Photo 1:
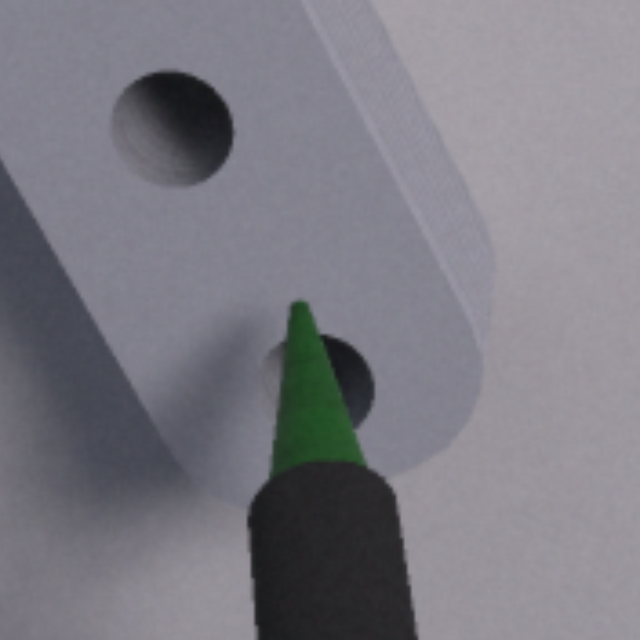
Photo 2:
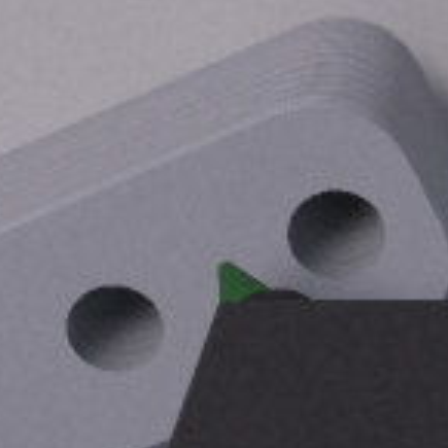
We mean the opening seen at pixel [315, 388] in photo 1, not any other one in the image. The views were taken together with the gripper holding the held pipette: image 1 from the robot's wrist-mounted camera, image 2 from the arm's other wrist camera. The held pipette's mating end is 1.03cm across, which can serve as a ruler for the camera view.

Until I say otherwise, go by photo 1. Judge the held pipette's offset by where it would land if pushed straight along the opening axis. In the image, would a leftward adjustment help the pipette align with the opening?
No

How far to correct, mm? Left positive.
-4.1 mm

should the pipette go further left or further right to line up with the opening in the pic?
further right

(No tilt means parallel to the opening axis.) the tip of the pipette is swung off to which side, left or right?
left

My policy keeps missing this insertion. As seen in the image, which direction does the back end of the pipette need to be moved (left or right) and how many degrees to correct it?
Left, 15 degrees

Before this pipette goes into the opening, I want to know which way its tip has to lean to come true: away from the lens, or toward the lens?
Away from the lens

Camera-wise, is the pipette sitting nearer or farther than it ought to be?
nearer
